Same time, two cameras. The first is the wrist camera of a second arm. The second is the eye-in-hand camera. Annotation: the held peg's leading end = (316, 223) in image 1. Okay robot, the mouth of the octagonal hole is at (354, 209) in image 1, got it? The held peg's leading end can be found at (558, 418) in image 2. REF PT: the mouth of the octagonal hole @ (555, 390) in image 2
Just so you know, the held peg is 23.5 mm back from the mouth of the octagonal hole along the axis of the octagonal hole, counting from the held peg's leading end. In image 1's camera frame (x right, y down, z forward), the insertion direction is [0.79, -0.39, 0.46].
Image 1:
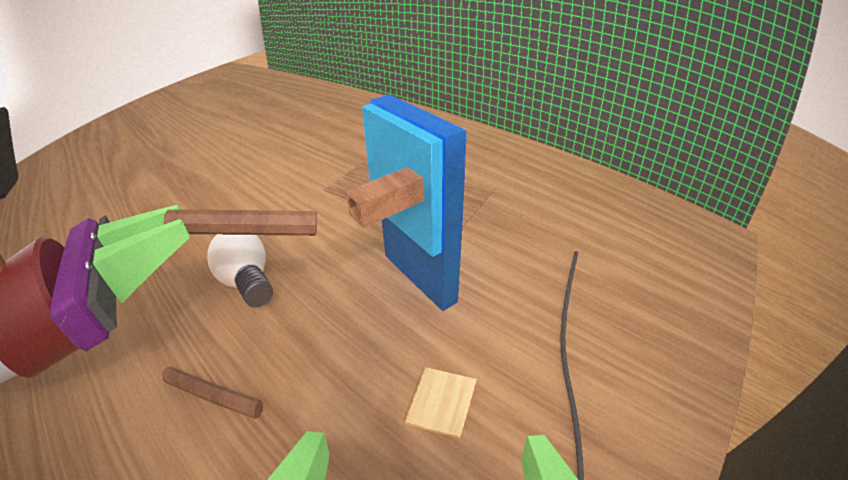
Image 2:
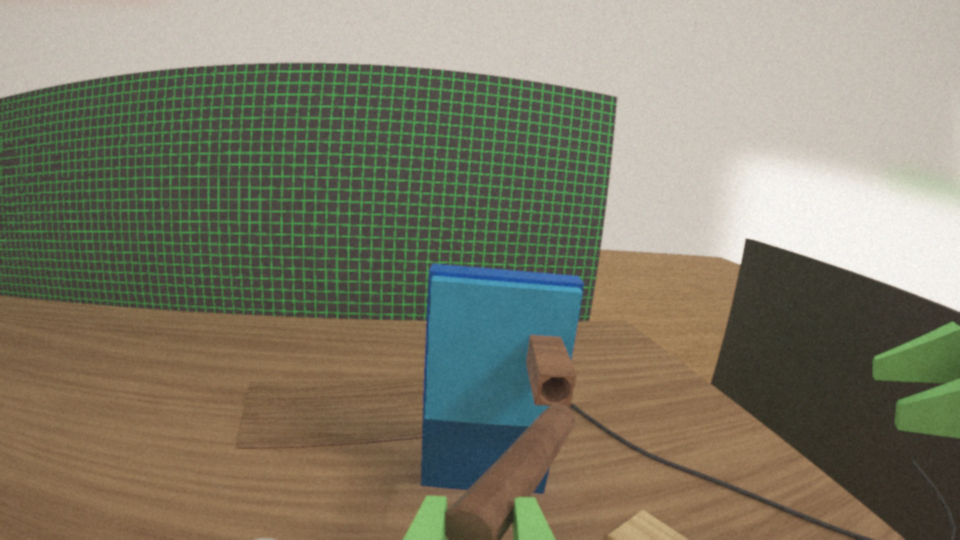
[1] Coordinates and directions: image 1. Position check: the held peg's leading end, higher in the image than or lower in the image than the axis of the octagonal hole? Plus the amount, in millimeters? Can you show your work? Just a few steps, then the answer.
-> Tip at (316, 223), octagonal hole at (354, 209)
Gap along the axis ≈ 23.5 mm
Pushed straight in, it lands at (352, 208)
Its miss has a component of 2.4 px toward the top of the picture
Scale that way ≈ 1.72 px/mm
Offset = 2.4 / 1.72 = 1.4 mm
=> Higher, 1.4 mm

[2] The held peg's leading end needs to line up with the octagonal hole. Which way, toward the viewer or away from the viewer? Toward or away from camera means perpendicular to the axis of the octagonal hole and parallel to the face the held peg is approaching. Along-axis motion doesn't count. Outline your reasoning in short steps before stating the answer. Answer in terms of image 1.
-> Image 1: tip at (316, 223), octagonal hole at (354, 209)
Image 2: tip at (558, 418), octagonal hole at (555, 390)
Let g be the gap along the axis, d the offset away from image 1's camera, and s the offset downward in image 1
s ≈ -1.4 mm
In image 1 it looks 22.7 mm out along the axis: 0.94 g + 0.34 d = 22.7
In image 2 it looks -2.0 mm across the axis (right is positive): -0.97 d + 0.24 s = -2.0
Solving: g = 23.5 mm, d = 1.7 mm
=> Toward

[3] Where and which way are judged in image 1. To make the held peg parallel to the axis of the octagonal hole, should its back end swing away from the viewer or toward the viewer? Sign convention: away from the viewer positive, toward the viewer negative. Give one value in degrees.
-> -12

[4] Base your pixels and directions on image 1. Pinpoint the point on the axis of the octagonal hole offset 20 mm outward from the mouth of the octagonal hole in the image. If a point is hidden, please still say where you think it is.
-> (323, 223)

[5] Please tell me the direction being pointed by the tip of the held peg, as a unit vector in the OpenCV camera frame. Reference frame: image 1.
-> [0.95, 0.01, 0.30]

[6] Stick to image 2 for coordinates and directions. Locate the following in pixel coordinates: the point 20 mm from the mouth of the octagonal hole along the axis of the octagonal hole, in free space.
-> (562, 414)

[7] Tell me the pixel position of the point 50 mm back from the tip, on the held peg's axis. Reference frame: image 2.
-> (521, 467)

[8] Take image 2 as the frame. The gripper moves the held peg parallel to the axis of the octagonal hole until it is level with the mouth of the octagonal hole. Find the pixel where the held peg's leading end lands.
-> (550, 390)
